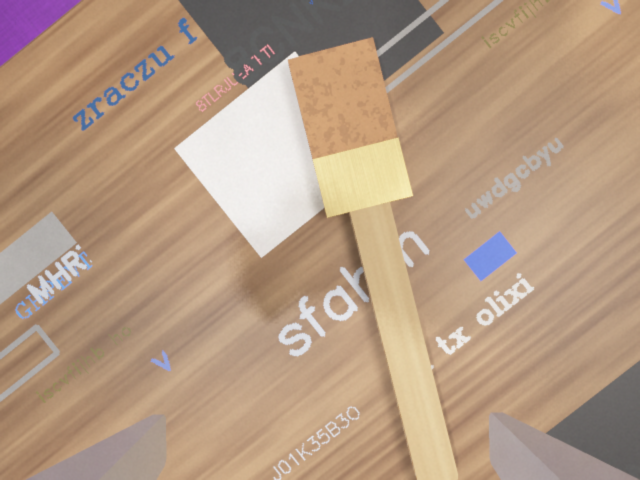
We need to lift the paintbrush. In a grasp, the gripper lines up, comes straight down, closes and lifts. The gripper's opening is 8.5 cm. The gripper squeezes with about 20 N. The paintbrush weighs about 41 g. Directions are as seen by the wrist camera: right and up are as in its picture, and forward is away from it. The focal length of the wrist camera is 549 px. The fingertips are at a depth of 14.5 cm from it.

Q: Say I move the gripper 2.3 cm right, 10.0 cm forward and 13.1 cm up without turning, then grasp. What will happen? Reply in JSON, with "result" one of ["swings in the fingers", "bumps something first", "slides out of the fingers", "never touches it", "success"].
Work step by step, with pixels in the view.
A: Open fingertips: (280, 62) and (471, 60)
Their height above the table: 0.7 cm
Way in: clear.
The fingers overlap it by 0.5 cm from their tips.
Width at the pads: 3.9 cm
Once gripped, the pads press on it head-on.
Weight: about 41 g
Center of mass: (374, 231), 7.7 cm horizontally from the middle of where it's gripped
The pads can hold that.
Answer: {"result": "success"}
